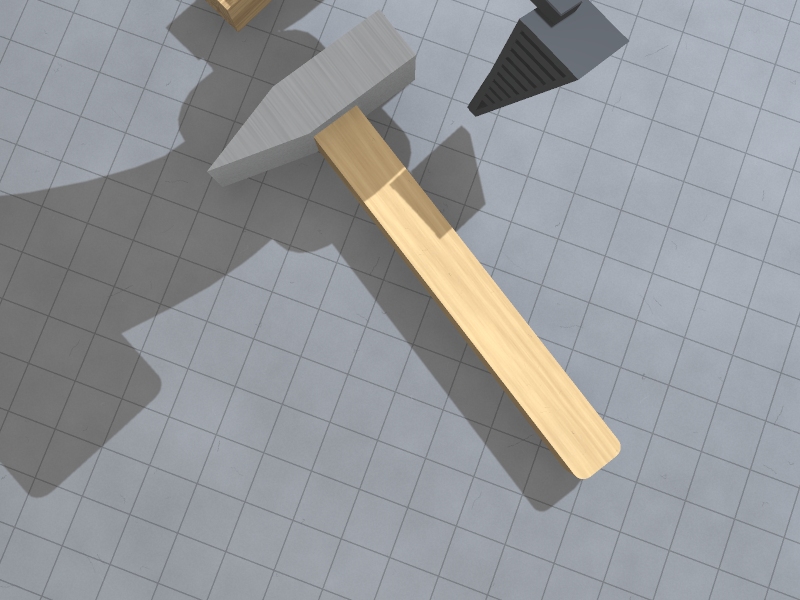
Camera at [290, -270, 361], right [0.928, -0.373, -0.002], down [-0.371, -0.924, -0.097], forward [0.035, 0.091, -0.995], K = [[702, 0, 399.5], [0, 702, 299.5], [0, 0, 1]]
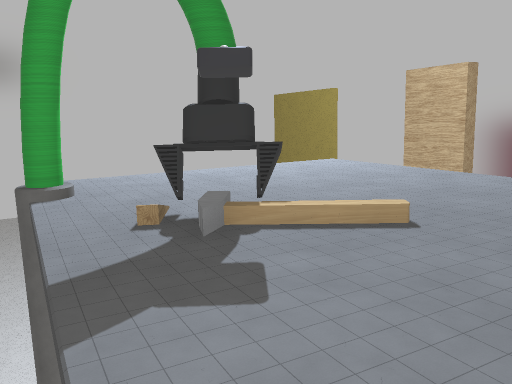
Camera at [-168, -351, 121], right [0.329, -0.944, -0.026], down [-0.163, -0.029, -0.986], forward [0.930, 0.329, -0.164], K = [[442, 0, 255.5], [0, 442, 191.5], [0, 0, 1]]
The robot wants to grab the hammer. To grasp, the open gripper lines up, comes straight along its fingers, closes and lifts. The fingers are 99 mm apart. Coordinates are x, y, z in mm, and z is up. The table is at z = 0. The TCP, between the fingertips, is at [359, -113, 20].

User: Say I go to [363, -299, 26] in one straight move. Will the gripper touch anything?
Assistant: Yes
